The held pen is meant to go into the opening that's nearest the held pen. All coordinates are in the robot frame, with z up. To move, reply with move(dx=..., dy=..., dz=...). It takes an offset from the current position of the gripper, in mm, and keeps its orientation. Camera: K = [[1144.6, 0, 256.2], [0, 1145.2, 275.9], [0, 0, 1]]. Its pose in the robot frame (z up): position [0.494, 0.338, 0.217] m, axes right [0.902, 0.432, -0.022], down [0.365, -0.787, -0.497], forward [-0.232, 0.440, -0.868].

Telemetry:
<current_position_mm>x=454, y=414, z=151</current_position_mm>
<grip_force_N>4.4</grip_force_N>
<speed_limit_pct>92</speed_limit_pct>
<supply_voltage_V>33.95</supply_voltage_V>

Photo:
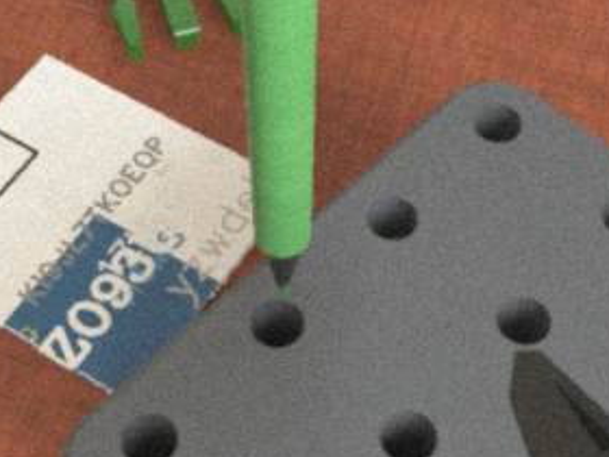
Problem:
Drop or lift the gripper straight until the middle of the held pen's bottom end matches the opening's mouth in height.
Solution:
move(dx=0, dy=0, dz=-3)
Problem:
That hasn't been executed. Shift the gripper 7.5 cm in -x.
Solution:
move(dx=-75, dy=0, dz=0)
